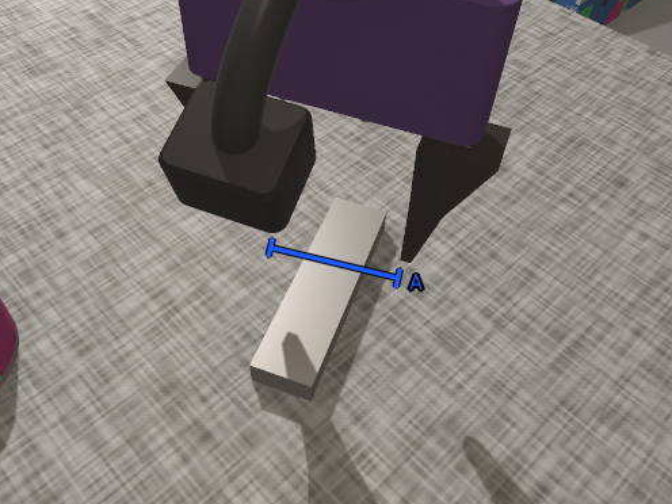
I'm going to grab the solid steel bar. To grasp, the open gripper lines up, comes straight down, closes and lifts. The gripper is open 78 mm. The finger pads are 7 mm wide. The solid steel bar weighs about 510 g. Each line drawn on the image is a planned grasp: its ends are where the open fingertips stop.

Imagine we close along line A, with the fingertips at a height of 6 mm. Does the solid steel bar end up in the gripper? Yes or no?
Yes
